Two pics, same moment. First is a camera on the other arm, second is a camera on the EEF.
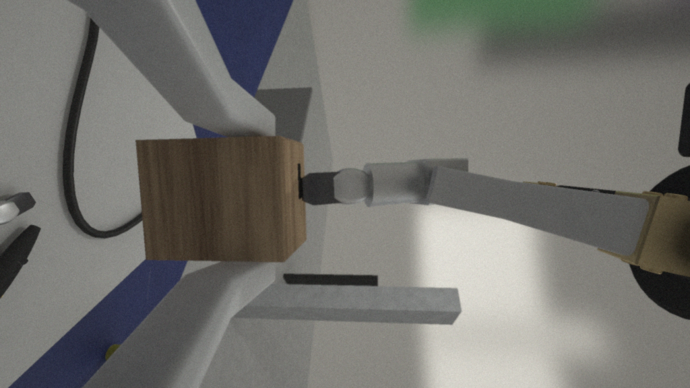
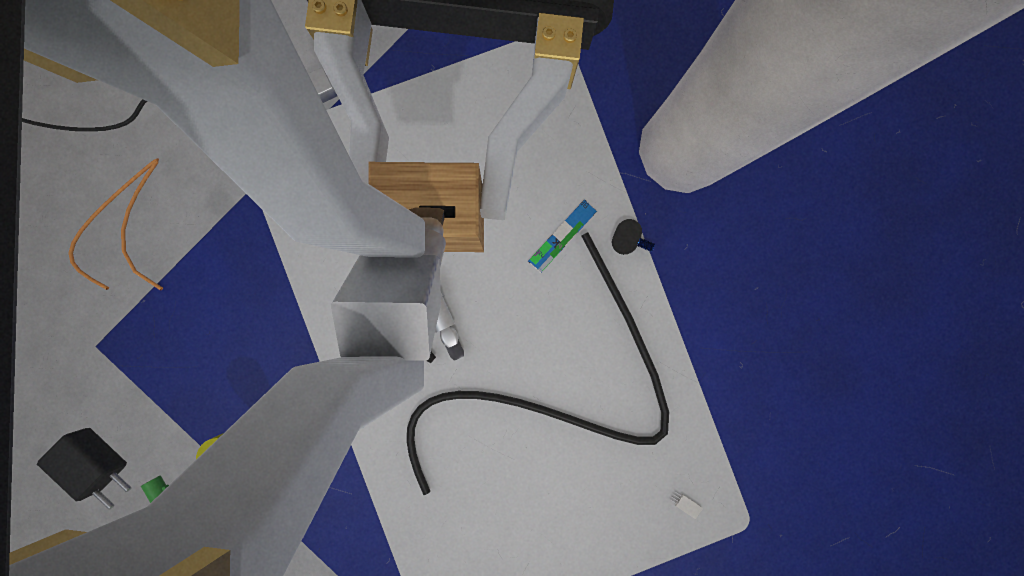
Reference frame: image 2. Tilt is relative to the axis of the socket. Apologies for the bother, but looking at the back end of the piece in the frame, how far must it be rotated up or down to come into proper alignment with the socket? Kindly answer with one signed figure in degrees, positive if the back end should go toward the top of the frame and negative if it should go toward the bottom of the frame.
+31.4°
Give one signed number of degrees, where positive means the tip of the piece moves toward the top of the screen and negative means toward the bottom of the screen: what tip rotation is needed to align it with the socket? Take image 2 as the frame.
-31.4
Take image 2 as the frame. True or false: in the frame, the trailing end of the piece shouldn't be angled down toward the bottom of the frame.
True
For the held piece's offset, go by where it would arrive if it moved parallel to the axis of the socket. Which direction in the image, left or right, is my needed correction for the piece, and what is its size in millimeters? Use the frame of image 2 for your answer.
Right, 3 mm
